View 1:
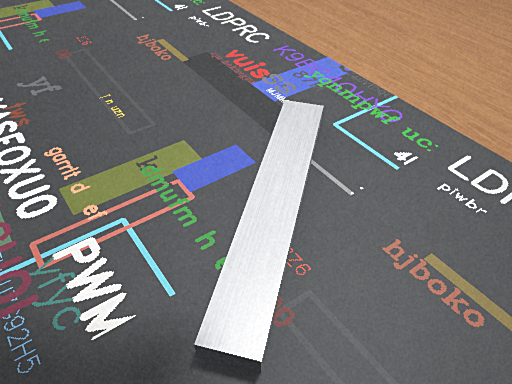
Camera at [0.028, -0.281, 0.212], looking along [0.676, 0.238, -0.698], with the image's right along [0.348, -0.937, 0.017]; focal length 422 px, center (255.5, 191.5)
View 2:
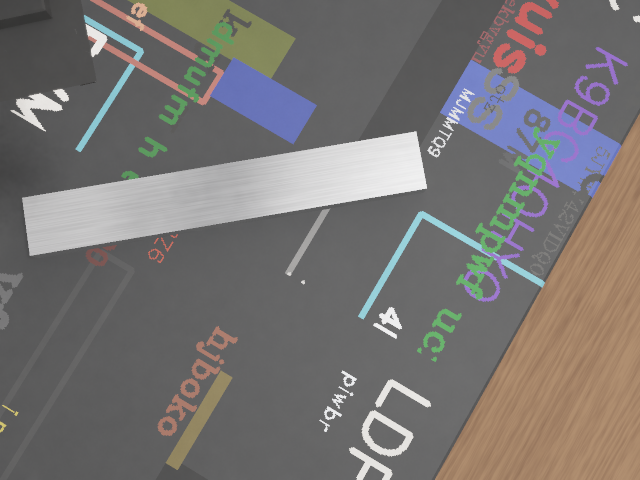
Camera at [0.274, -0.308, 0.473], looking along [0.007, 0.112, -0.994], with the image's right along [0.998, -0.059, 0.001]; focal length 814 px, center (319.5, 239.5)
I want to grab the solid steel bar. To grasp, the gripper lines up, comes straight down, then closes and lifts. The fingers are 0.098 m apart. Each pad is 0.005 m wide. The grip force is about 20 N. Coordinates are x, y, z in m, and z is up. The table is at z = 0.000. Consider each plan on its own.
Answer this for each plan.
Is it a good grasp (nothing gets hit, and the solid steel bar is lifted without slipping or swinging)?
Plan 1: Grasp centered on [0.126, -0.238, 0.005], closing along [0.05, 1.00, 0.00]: No
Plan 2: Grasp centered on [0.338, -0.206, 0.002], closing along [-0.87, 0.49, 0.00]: No
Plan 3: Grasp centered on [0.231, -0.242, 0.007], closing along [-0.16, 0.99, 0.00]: Yes
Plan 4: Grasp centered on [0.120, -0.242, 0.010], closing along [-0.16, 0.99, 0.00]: No
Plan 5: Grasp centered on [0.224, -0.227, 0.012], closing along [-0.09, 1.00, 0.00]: Yes
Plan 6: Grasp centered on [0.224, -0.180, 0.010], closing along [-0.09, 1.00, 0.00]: No
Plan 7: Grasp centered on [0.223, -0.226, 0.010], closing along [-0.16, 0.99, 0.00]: Yes
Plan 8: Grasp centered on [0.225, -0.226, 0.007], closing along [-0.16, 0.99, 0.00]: Yes
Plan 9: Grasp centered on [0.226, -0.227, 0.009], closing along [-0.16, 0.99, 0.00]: Yes
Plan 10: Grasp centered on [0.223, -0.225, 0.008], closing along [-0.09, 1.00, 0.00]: Yes
